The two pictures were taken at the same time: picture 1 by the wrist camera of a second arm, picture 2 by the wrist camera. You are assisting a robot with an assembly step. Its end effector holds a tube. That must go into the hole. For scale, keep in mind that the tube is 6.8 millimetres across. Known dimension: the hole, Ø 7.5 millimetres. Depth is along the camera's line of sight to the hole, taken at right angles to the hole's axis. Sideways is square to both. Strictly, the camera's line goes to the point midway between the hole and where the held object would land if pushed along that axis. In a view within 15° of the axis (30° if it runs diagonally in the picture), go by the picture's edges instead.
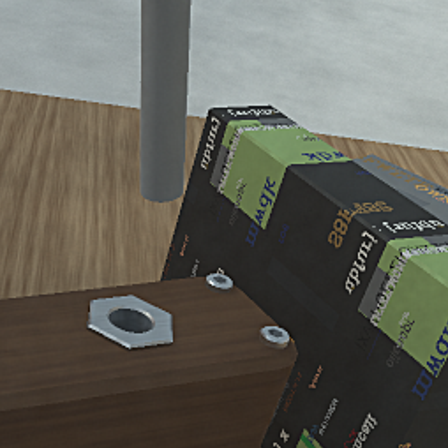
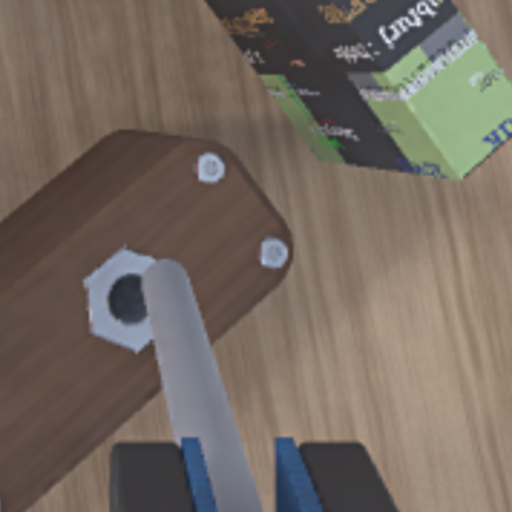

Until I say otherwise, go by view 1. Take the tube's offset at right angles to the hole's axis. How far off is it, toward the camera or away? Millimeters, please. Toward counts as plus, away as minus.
-6 mm

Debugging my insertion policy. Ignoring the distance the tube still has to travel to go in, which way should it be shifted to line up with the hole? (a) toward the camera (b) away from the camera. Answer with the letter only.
a

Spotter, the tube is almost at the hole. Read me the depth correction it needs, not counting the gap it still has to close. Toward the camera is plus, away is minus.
+6 mm

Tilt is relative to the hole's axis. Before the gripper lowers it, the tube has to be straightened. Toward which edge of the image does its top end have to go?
Right

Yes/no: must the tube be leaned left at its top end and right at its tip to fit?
no

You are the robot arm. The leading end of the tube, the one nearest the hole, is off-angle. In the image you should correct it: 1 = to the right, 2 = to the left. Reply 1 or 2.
2

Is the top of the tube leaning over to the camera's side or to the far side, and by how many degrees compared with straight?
To the camera's side, 9.8 degrees.

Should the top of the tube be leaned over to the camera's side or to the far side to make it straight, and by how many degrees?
To the far side, 9.8 degrees.
